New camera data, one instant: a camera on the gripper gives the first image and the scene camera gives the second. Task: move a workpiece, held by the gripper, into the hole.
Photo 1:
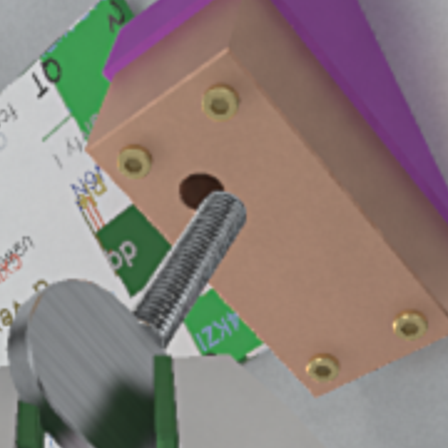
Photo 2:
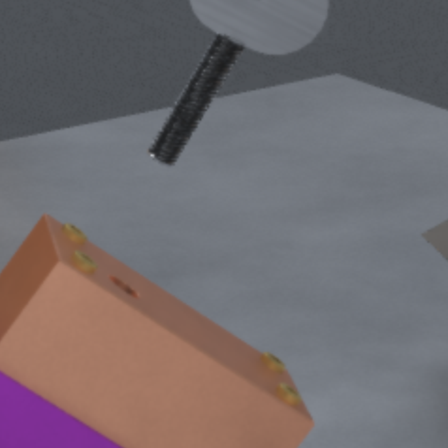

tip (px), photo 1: [226, 210]
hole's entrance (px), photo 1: [202, 193]
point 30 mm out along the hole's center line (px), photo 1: [167, 322]
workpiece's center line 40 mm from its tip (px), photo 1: [94, 411]
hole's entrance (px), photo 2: [124, 286]
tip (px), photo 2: [160, 157]
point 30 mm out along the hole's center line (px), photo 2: [221, 154]
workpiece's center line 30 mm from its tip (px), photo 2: [240, 23]
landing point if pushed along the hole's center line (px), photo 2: [93, 249]
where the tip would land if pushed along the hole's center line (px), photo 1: [246, 123]

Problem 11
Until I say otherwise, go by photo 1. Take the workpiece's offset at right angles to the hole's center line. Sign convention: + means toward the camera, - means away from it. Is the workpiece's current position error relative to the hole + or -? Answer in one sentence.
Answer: The error is +.

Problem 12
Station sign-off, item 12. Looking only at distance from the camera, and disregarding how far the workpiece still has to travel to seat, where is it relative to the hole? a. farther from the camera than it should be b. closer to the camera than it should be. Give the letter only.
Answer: b

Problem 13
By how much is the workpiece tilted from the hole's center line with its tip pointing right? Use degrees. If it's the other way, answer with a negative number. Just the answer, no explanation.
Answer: 13

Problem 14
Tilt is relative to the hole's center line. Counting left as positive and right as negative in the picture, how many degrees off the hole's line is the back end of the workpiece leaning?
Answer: 13°

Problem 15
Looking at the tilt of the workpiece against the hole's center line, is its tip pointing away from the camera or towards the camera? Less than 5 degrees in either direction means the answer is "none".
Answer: none

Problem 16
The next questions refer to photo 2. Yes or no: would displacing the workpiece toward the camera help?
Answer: Yes

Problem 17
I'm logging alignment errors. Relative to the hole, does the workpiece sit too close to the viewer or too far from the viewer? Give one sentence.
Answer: It sits too far from the viewer.

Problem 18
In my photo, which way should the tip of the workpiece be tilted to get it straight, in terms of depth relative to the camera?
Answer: Toward the camera

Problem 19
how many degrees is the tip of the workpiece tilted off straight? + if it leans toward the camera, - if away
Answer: -12°

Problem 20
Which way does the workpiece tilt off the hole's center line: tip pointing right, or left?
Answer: right
